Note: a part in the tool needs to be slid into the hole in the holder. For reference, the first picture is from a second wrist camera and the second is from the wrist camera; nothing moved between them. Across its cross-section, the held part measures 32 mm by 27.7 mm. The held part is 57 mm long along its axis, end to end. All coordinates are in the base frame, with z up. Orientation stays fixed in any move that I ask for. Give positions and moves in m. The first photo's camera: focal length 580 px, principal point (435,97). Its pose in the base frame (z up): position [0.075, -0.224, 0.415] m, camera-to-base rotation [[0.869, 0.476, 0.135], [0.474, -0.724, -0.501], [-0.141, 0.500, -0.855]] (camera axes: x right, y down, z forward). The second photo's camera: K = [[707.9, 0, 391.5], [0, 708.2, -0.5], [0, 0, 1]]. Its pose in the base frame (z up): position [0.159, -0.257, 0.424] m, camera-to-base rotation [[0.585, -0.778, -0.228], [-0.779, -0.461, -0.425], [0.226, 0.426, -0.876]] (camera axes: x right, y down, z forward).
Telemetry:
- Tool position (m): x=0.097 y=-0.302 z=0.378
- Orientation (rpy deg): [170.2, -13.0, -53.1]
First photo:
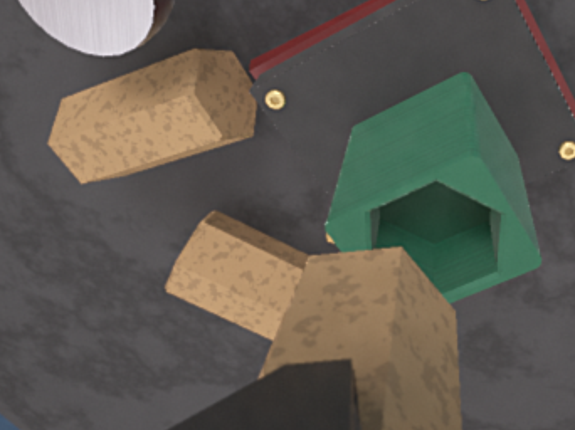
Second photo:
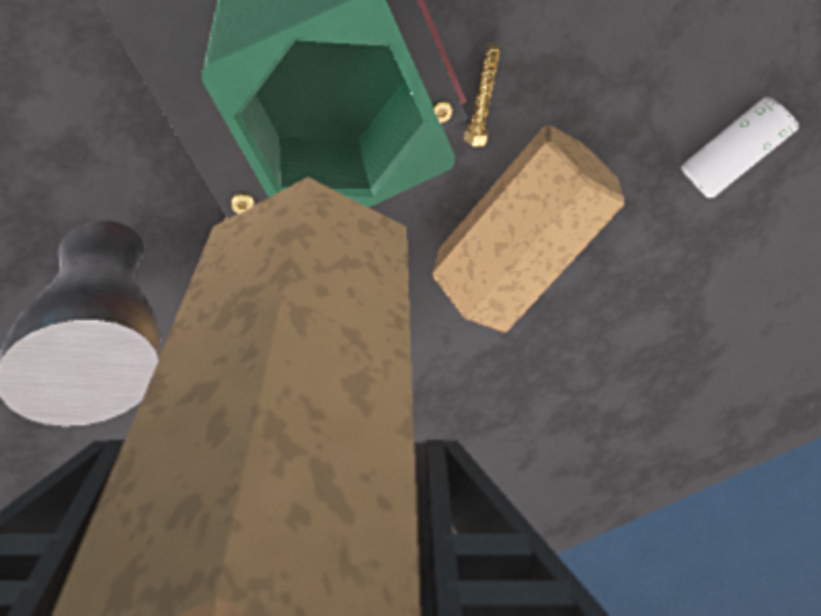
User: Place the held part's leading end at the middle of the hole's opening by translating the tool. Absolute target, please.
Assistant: x=0.108 y=-0.304 z=0.352

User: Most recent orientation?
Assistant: [170.2, -13.0, -53.1]
